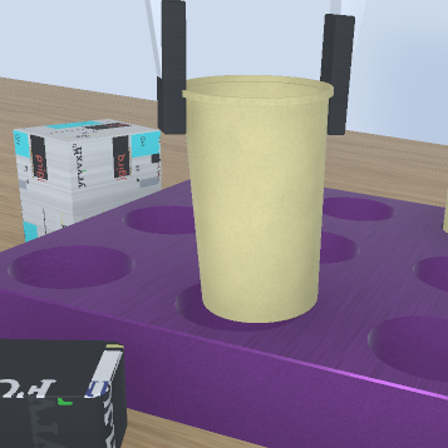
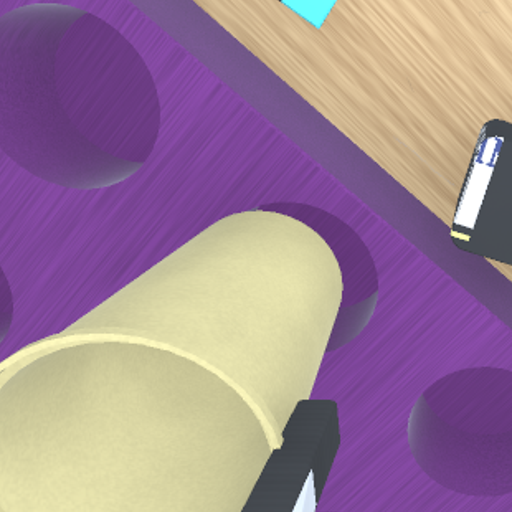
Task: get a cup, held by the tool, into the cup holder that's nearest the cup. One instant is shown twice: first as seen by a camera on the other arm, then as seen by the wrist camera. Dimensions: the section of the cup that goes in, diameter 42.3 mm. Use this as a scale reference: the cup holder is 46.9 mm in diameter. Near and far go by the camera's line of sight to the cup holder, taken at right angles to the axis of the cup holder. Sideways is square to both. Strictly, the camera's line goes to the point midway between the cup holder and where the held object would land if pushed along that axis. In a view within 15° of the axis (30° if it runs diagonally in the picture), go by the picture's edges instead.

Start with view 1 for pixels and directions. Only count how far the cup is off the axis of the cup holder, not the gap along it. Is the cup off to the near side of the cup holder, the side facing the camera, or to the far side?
far
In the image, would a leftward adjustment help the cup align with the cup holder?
Yes
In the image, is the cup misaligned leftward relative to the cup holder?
No
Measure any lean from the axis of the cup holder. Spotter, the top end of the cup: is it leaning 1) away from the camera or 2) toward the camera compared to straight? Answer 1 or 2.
2
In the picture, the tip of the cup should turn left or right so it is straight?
left
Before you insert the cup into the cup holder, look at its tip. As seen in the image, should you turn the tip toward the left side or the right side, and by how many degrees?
The left side, 3 degrees
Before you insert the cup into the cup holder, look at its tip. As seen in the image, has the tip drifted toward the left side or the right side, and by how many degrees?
The right side, 3 degrees
